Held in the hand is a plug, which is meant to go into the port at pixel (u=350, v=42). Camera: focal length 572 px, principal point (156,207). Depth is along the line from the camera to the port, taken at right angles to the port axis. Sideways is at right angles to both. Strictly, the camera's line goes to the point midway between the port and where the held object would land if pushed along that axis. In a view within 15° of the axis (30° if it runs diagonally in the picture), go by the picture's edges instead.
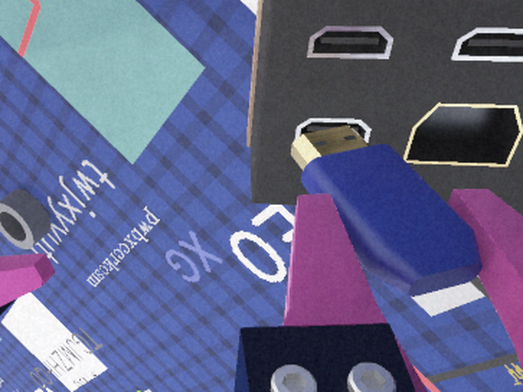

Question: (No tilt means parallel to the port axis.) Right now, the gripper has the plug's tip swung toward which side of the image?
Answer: Left
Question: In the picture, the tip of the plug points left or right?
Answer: left
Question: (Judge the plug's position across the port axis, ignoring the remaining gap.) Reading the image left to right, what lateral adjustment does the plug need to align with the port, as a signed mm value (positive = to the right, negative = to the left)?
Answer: +9.3 mm
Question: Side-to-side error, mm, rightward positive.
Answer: -9.3 mm
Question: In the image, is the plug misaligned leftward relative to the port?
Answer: Yes
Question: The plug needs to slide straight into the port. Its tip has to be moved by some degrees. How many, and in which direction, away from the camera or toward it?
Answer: 9 degrees, away from the camera.
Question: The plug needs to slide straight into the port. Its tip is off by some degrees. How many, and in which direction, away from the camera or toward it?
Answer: 9 degrees, toward the camera.
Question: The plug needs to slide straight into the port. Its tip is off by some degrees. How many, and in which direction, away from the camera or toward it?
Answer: 9 degrees, toward the camera.
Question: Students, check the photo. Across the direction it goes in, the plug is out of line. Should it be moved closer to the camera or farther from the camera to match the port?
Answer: Closer
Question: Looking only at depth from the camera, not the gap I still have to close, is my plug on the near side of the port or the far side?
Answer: It's on the far side.
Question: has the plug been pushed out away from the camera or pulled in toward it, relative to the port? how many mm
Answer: pushed out away from the camera, 12.0 mm
